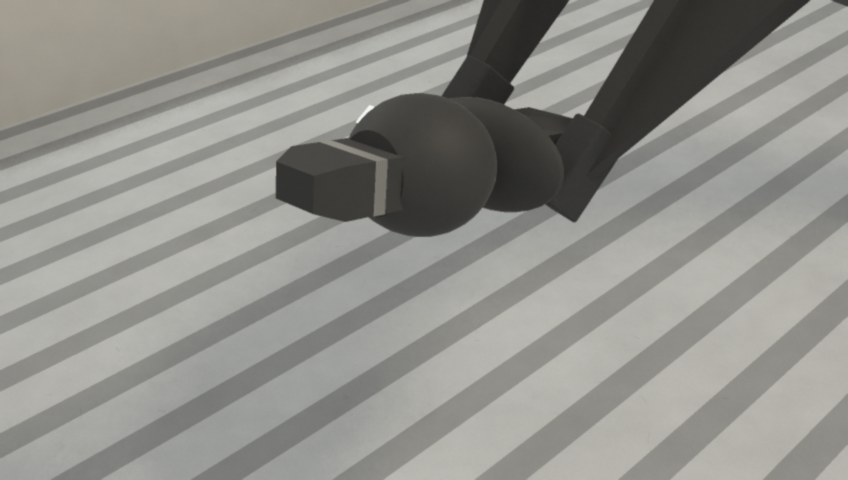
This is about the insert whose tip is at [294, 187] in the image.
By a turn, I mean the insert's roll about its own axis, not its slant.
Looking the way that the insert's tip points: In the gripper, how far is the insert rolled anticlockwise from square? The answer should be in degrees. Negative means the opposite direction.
-12.0
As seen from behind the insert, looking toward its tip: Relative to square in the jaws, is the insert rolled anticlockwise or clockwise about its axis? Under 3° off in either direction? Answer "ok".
Clockwise
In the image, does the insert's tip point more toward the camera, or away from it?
Toward
